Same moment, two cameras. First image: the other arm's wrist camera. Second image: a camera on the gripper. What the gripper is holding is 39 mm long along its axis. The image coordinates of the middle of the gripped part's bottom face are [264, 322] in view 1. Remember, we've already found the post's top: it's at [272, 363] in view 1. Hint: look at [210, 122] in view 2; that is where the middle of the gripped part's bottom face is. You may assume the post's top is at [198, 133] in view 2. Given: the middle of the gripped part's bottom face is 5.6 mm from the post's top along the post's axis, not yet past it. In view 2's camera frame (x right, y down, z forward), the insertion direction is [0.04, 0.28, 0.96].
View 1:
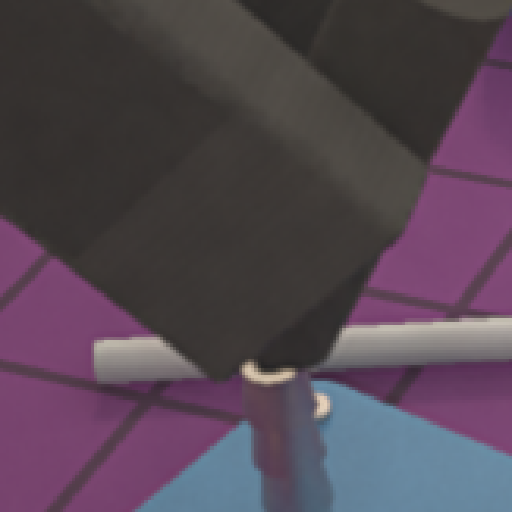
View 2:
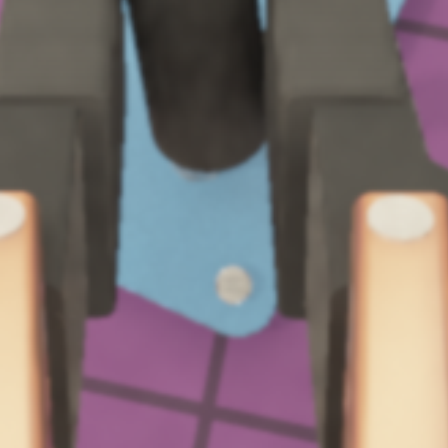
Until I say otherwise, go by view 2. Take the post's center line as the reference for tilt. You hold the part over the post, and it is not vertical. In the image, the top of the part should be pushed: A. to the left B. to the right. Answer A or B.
B
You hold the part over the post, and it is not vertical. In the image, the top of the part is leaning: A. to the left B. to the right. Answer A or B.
A
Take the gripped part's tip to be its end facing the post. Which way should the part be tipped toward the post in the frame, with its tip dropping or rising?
rising
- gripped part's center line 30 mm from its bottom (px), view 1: [396, 57]
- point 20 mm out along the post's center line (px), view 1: [236, 178]
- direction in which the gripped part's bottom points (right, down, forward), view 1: [-0.46, 0.68, 0.57]
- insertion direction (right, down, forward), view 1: [0.02, 0.75, 0.66]
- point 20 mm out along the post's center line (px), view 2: [198, 112]
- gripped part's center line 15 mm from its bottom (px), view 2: [197, 34]
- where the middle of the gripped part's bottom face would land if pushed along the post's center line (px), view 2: [210, 128]
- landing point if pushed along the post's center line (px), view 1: [274, 372]
